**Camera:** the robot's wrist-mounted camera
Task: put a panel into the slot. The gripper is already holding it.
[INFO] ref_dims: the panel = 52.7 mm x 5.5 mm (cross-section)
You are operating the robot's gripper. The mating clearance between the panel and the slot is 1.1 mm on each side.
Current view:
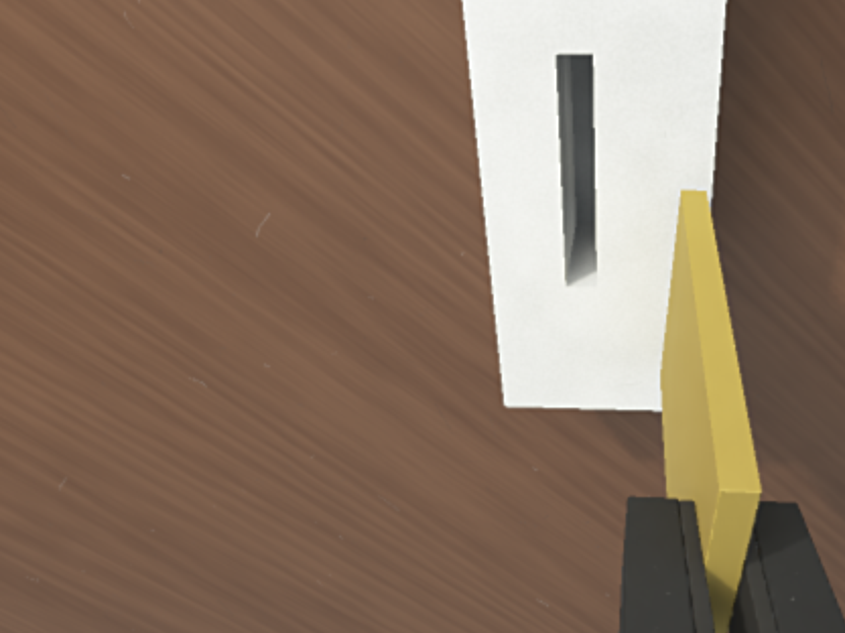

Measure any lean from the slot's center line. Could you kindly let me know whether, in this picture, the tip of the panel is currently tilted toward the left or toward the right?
The tip is tilted toward the left.
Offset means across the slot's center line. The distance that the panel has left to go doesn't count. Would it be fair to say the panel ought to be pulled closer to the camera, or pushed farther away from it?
pulled
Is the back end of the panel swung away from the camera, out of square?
Yes
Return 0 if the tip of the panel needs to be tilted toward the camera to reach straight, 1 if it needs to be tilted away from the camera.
1
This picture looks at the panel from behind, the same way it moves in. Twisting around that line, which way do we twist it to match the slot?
Counterclockwise.
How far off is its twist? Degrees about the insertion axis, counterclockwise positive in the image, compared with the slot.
-3
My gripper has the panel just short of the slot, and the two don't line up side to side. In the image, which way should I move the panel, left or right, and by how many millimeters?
Left, 24 mm
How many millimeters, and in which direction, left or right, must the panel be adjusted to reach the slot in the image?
24 mm, left
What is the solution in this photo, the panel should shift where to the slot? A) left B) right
A
